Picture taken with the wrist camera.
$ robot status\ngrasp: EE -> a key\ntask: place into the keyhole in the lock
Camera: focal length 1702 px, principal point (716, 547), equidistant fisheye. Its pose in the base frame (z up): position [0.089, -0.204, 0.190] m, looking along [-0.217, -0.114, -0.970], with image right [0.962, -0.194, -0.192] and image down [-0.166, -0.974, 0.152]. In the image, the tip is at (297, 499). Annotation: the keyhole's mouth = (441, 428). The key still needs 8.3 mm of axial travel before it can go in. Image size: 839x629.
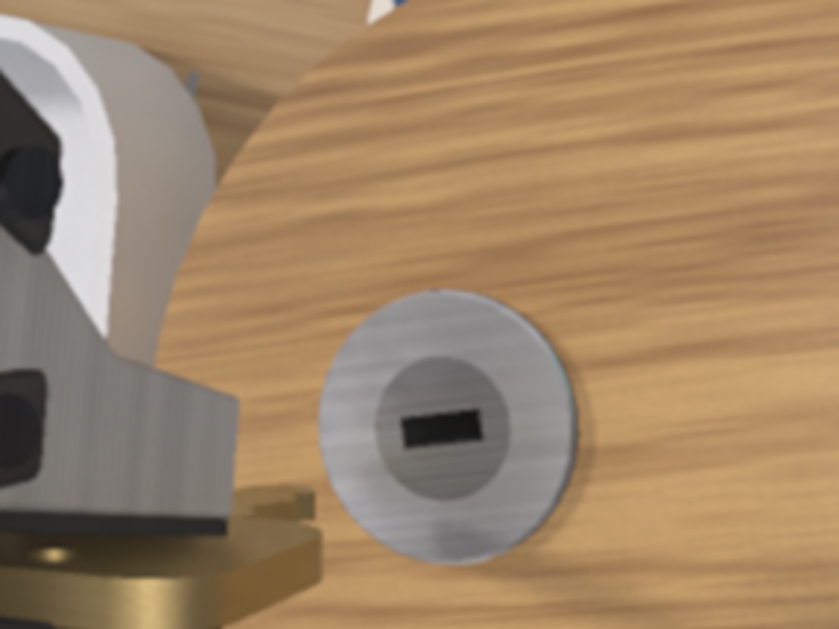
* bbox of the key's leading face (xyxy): [286, 484, 309, 514]
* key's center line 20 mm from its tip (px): (202, 531)
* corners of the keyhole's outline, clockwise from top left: (400, 417), (480, 407), (484, 440), (404, 449)
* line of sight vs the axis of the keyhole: 20.9°
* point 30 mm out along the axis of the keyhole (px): (306, 463)
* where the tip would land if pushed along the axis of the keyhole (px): (334, 488)
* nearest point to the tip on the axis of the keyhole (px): (409, 437)
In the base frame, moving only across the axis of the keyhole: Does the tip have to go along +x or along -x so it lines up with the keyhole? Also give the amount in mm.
12.0 mm +x
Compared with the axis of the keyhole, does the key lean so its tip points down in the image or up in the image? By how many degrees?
0.6° up
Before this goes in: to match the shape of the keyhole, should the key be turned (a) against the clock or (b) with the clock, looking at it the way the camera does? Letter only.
a
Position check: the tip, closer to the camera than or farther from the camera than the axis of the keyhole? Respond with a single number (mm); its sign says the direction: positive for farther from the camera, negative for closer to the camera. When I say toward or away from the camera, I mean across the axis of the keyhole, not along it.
12.2
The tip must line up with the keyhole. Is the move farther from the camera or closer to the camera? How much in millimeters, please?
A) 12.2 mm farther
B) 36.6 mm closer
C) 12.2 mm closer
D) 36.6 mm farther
C
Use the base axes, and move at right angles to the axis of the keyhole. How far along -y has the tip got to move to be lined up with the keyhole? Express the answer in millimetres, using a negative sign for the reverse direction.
-3.5
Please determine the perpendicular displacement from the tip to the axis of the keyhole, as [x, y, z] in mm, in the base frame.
[12.0, 3.5, 0.0]
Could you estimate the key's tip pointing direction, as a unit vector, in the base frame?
[-0.04, 0.01, -1.00]
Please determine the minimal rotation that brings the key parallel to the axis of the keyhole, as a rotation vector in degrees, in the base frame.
[0, -2, 0]
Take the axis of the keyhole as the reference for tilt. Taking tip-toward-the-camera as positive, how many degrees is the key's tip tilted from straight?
-2.1 degrees
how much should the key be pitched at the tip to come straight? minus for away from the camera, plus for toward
+2.1°
